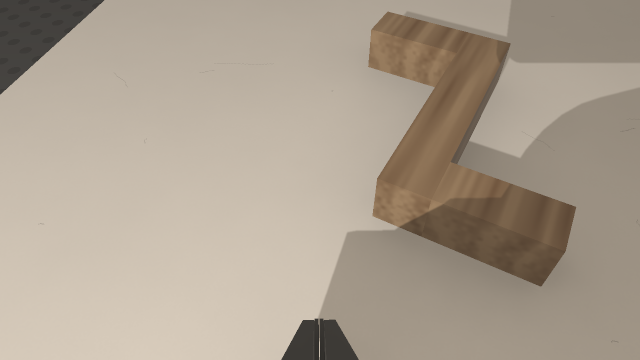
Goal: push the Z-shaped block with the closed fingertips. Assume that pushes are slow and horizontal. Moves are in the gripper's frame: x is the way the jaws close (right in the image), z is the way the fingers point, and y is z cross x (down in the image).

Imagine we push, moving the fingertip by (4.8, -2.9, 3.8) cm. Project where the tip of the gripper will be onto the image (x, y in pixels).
(467, 195)

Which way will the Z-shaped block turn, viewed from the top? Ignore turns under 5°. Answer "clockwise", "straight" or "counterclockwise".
counterclockwise

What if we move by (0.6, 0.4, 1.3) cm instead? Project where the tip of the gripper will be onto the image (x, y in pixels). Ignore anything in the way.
(339, 330)
